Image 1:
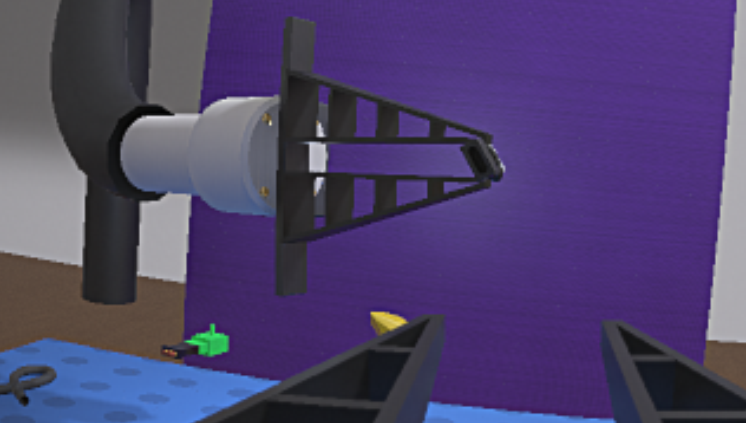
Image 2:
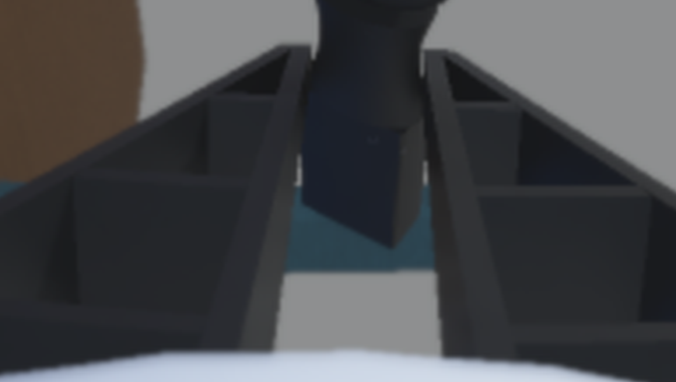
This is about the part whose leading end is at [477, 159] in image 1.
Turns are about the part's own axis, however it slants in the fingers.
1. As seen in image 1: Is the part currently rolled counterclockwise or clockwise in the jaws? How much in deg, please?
30° counterclockwise
